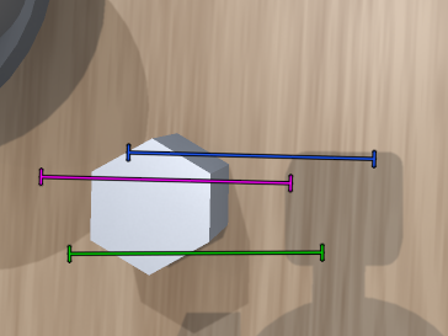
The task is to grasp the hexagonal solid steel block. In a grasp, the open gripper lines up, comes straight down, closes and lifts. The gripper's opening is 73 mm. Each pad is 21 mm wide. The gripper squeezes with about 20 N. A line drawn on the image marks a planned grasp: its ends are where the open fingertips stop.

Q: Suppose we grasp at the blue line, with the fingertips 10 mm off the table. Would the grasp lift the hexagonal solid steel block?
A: No
